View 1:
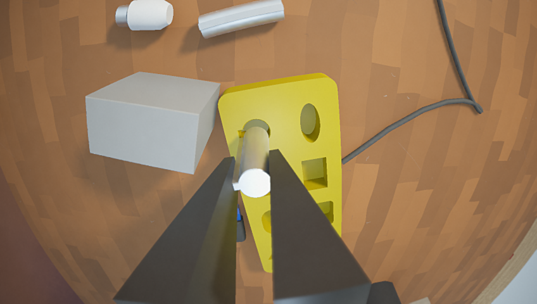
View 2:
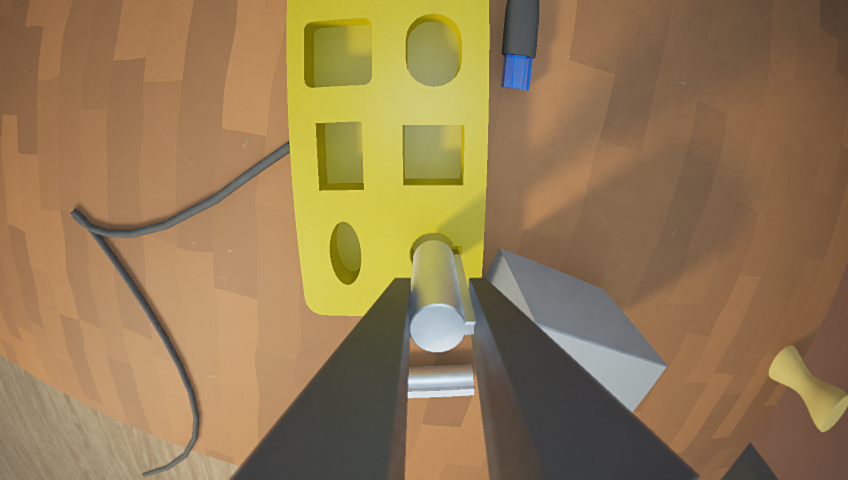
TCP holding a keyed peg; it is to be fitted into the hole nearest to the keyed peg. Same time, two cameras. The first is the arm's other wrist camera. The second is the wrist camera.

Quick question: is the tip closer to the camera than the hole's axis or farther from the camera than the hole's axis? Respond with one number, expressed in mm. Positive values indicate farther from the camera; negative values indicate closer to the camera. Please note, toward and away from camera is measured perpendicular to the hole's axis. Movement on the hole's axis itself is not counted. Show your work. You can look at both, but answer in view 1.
View 1: tip at (256, 138), hole at (256, 132)
View 2: tip at (433, 258), hole at (432, 254)
Let g be the gap along the axis, d the offset away from view 1's camera, and s the offset to the right in view 1
s ≈ 0.0 mm
In view 1 it looks 3.8 mm out along the axis: 0.39 g + 0.92 d = 3.8
In view 2 it looks 1.9 mm out along the axis: 0.37 g - 0.9 d - 0.25 s = 1.9
Solving: g = 7.5 mm, d = 1.0 mm
Answer: 1.0
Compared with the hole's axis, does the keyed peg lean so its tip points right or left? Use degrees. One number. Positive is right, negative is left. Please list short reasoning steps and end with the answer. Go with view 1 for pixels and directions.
Tip at (256, 138)
50 mm back along its center line: (255, 177)
If it were straight, that would be at (255, 177)
The difference has a component of 0.0 px right
At about 1.93 px/mm, that's 0.0 / 1.93 = 0.0 mm
Its back end leans asin(0.0 / 50) = 0° that way
Answer: 0
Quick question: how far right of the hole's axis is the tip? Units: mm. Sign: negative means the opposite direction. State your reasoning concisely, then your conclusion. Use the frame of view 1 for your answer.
Tip at (256, 138), hole at (256, 132)
Gap along the axis ≈ 7.5 mm
Pushed straight in, it lands at (256, 133)
Its miss has a component of 0.1 px right
Scale that way ≈ 1.39 px/mm
Offset = 0.1 / 1.39 = 0.1 mm
Answer: 0.1
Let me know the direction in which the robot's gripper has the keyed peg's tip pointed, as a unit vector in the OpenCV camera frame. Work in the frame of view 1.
[-0.03, -0.46, 0.89]
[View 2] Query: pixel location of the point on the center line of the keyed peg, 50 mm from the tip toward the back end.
(437, 319)
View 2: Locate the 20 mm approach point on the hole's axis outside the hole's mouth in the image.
(433, 272)
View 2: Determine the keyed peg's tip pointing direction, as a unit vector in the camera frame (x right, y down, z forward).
[0.00, -0.33, 0.94]
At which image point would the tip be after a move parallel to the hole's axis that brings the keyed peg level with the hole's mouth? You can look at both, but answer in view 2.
(433, 252)
